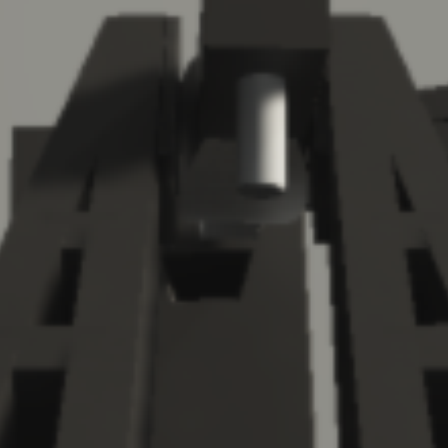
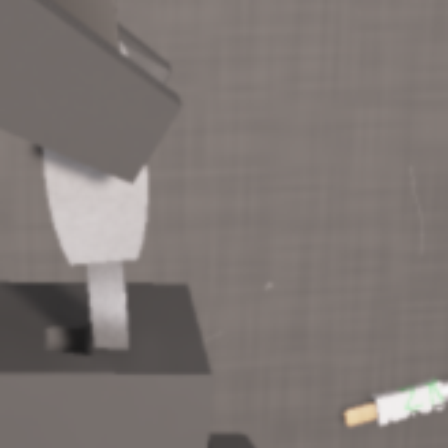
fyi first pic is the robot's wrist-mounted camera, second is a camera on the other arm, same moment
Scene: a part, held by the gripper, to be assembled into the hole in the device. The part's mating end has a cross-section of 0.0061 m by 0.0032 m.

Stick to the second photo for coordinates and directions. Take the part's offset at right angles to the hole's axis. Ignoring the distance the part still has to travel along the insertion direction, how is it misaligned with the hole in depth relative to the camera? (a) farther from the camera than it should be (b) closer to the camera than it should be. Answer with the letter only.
b
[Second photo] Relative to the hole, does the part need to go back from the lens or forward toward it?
Back from the lens, 1.8 mm.
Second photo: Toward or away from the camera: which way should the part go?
Away from the camera
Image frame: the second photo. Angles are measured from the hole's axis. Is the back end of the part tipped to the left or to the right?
left
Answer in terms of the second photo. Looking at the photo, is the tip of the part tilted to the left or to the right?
To the right.
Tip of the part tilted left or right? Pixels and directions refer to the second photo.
Right
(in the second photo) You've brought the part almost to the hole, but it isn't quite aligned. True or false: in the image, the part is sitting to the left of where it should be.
False
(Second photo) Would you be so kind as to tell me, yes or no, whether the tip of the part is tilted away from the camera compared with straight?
Yes
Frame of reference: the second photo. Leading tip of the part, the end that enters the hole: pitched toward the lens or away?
Away
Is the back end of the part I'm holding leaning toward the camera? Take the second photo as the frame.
Yes.
